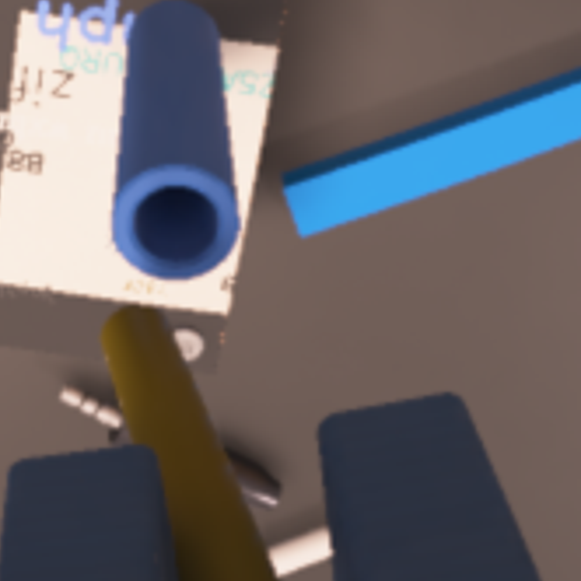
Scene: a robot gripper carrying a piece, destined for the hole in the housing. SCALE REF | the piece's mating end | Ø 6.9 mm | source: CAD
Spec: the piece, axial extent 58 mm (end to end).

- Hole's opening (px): [175, 226]
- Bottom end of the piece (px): [136, 335]
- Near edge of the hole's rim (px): [176, 187]
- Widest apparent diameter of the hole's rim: 86 px
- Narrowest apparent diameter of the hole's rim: 76 px
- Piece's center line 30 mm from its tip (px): [204, 518]
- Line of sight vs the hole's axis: 26 degrees
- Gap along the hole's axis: 8 mm
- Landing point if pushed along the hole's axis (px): [137, 297]
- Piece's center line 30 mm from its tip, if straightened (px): [126, 533]

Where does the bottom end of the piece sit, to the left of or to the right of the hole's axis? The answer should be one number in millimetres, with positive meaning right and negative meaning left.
-4

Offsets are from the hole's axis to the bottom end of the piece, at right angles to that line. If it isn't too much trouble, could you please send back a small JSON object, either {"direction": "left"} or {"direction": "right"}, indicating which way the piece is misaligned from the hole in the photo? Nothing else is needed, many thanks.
{"direction": "left"}

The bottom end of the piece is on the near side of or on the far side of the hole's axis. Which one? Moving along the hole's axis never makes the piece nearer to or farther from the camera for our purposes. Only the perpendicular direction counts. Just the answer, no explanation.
Far side

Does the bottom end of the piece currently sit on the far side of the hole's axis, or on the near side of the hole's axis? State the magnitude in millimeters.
Far side, 8 mm

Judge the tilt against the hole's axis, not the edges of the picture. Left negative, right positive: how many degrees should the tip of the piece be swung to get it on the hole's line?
11°

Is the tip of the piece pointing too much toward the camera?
No

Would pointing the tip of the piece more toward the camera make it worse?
No
